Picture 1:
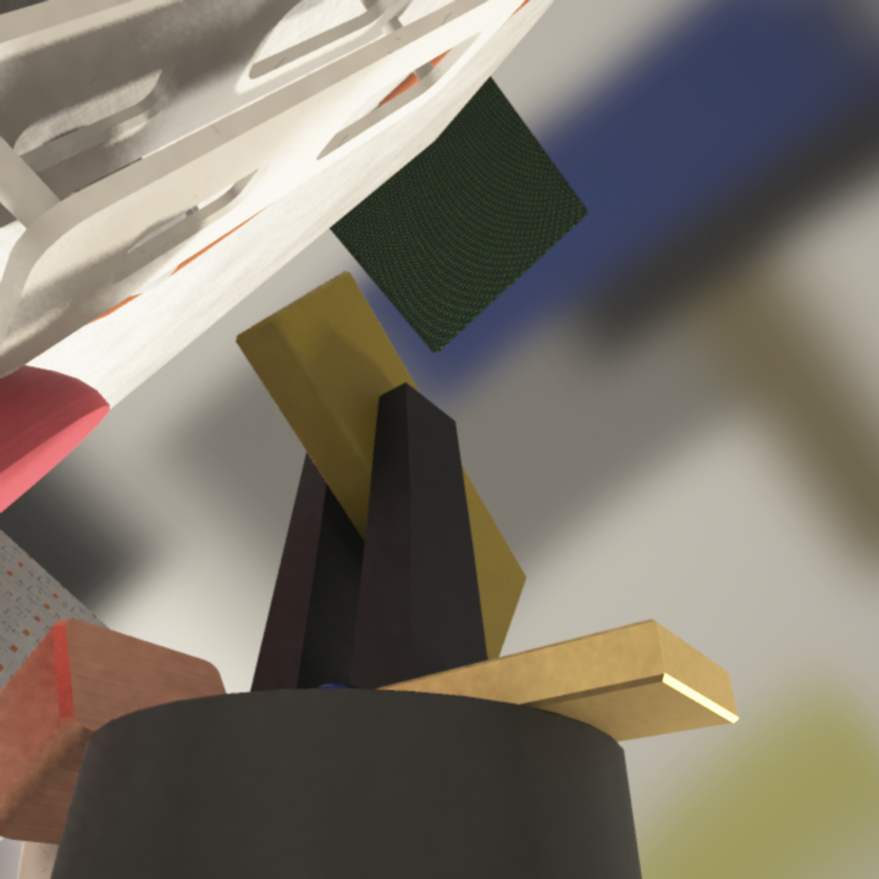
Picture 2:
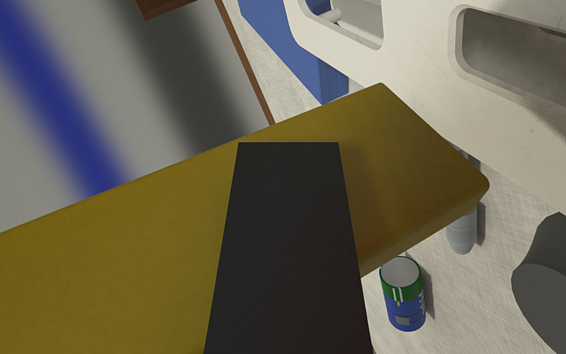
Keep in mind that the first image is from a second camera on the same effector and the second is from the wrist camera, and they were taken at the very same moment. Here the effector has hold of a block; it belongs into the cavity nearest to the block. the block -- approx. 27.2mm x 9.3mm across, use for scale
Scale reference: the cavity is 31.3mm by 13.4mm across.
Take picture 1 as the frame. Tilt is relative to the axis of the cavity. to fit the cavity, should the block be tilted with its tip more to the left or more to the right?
left

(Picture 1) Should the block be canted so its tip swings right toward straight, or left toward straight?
Left

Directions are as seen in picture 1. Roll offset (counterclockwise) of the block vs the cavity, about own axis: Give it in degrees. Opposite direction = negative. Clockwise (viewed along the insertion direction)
-18

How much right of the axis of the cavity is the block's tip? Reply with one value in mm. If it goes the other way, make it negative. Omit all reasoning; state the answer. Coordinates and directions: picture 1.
+4.0

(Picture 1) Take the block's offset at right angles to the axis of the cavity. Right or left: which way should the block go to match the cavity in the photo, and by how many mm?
Left, 4.0 mm

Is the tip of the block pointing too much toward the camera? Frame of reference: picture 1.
Yes

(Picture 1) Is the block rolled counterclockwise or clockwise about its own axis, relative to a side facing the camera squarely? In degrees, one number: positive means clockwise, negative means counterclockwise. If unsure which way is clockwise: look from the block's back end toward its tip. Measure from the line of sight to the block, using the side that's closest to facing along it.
-34

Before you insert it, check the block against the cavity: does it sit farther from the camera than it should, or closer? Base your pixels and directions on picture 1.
Closer

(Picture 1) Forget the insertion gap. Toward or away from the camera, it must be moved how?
Away from the camera
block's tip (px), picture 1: (294, 300)
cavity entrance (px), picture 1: (193, 222)
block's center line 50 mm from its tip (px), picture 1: (443, 544)
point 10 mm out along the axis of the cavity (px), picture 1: (235, 270)
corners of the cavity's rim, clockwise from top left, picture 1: (132, 245), (270, 162), (240, 204), (108, 286)
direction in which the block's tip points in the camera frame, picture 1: [-0.48, -0.83, -0.27]
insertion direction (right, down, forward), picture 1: [-0.63, -0.74, -0.23]
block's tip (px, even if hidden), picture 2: (423, 143)
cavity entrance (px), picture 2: (516, 62)
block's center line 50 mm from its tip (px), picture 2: (146, 279)
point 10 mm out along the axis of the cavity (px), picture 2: (470, 85)
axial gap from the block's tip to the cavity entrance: 20.0 mm
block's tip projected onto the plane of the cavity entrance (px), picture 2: (511, 97)
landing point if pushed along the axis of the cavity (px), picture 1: (207, 200)

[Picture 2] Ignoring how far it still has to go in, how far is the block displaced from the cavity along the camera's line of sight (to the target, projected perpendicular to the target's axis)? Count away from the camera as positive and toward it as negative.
+4.6 mm

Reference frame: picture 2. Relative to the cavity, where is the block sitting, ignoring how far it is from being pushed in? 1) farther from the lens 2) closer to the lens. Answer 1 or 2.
1

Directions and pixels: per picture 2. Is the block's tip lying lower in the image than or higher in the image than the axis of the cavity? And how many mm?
lower, 5.1 mm
